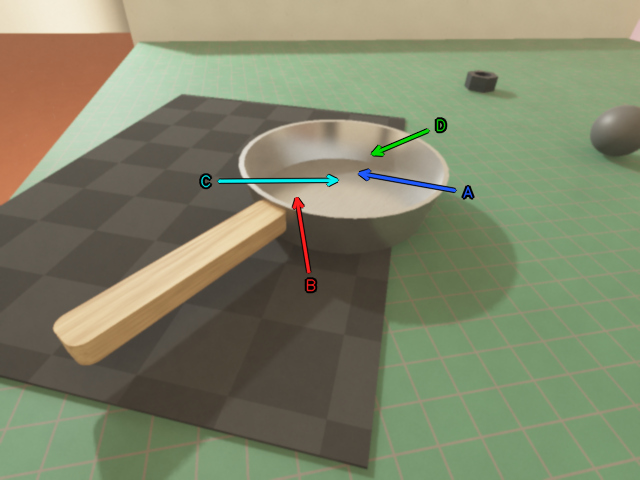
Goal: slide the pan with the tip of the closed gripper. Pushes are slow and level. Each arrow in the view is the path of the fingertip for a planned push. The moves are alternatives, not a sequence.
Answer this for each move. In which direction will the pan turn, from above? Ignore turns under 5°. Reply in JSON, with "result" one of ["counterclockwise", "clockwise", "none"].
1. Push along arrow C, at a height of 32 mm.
{"result": "counterclockwise"}
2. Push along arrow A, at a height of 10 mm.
{"result": "counterclockwise"}
